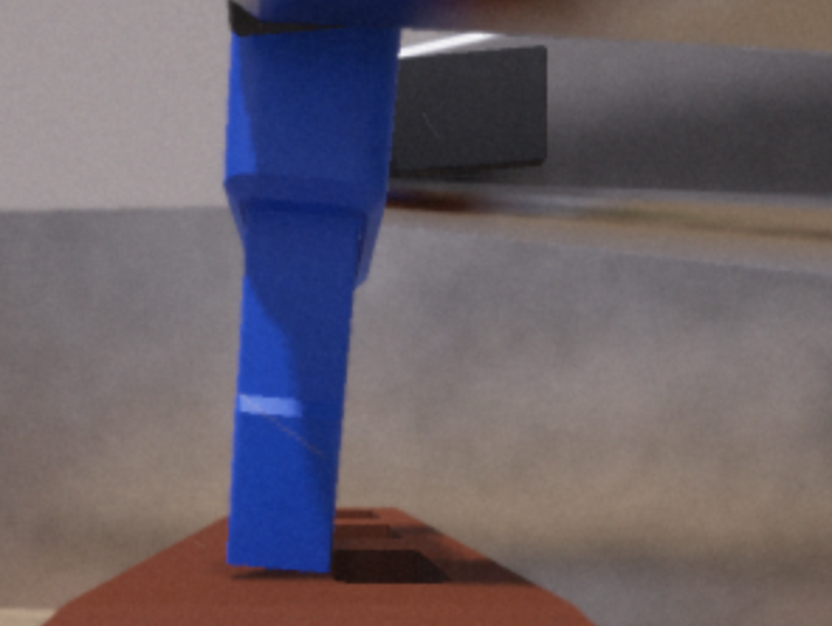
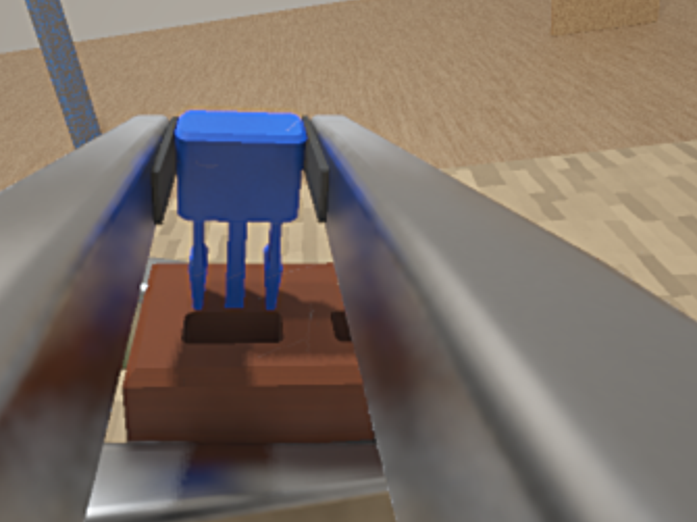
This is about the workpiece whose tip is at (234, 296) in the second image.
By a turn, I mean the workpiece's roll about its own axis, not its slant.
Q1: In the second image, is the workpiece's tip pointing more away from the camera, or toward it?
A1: away

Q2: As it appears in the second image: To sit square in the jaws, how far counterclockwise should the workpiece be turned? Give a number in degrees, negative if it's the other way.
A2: 0
